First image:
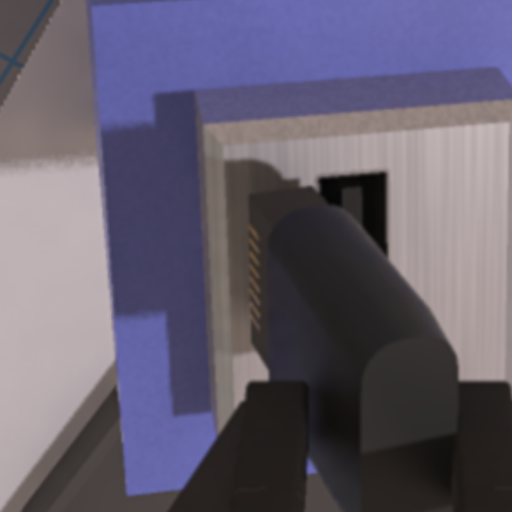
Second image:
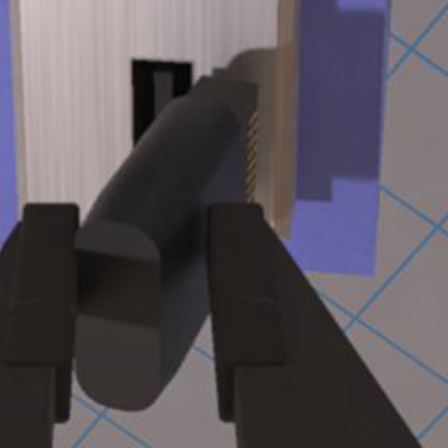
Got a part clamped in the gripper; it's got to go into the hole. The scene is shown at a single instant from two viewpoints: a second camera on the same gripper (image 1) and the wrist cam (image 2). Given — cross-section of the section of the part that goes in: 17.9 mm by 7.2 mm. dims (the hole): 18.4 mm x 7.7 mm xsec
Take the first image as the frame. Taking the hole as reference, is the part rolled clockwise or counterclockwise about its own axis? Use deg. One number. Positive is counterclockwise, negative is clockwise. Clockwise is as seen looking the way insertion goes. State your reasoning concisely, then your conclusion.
Across its leading end, its midline runs from [249, 268] to [312, 259]
Matched to the hole, that would run from [249, 269] to [312, 258]
So it's rolled about 1° clockwise
So: -1

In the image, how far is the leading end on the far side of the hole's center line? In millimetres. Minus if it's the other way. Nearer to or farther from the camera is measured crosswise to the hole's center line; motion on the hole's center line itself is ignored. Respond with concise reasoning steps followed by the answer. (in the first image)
The first image: leading end at [280, 263], hole at [354, 249]
The second image: leading end at [228, 145], hole at [162, 128]
Let g be the gap along the axis, d the offset away from the first image's camera, and s the offset to the right in the first image
s ≈ -8.1 mm
In the first image it looks -1.5 mm out along the axis: 0.47 g + 0.88 d + 0.04 s = -1.5
In the second image it looks -0.8 mm out along the axis: 0.47 g - 0.73 d + 0.5 s = -0.8
Solving: g = 2.6 mm, d = -2.7 mm
So: -2.7

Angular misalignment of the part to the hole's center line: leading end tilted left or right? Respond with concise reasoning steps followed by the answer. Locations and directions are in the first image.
Leading end at [280, 263]
30 mm back along its center line: [375, 397]
If it were straight, that would be at [323, 406]
The difference has a component of 51.7 px right
At about 10.78 px/mm, that's 51.7 / 10.78 = 4.8 mm
Its back end leans asin(4.8 / 30) = 9° that way, so its leading end points left
So: Left

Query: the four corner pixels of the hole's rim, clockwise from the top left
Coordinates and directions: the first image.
[318, 176], [387, 170], [388, 319], [321, 326]

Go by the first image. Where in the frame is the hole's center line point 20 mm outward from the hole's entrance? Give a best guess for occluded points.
[388, 335]

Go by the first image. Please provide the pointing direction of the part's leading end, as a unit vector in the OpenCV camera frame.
[-0.37, -0.31, 0.88]

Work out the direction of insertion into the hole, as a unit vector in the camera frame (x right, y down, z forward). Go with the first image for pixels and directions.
[-0.21, -0.33, 0.92]

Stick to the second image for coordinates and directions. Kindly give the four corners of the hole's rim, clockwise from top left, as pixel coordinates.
[131, 58], [193, 62], [193, 196], [133, 191]

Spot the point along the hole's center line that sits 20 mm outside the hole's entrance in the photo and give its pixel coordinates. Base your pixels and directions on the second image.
[133, 207]

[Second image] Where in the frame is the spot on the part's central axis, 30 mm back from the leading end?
[146, 271]

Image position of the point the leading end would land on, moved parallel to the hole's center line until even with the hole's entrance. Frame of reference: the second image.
[230, 135]

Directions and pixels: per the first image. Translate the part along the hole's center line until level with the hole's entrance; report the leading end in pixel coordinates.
[277, 253]

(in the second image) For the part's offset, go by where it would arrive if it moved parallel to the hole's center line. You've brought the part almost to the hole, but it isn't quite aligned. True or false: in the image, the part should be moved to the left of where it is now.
True

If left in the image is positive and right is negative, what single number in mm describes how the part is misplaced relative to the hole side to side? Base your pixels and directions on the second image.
-8.3 mm
